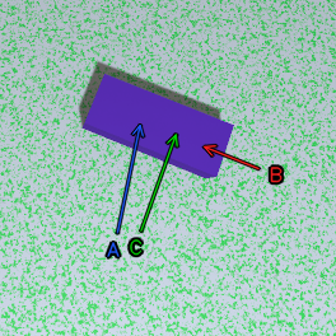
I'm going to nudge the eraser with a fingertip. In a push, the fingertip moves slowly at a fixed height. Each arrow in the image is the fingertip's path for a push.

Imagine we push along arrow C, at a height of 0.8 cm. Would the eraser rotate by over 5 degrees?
Yes
